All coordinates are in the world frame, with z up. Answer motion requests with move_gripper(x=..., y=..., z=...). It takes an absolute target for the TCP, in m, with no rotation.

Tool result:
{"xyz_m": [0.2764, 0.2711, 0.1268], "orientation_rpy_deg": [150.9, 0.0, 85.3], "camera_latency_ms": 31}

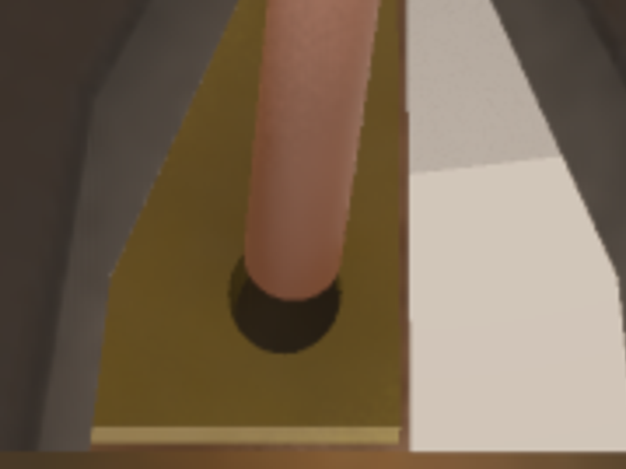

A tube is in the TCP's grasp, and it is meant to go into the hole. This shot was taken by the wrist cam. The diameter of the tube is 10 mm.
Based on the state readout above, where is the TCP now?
[0.2764, 0.2711, 0.1268]
